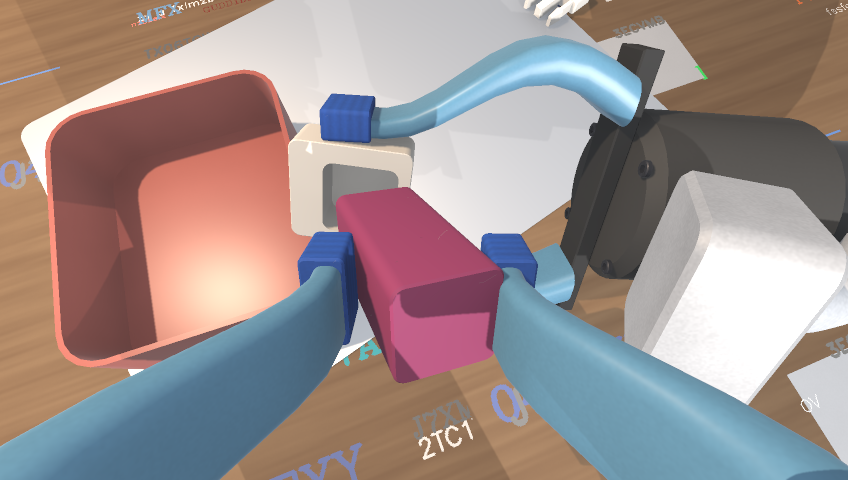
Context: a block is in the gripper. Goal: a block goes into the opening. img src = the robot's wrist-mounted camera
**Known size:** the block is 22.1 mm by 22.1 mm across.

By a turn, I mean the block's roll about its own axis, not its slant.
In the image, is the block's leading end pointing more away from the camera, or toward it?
Away

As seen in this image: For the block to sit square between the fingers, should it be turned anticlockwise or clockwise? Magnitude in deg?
Clockwise, 1°
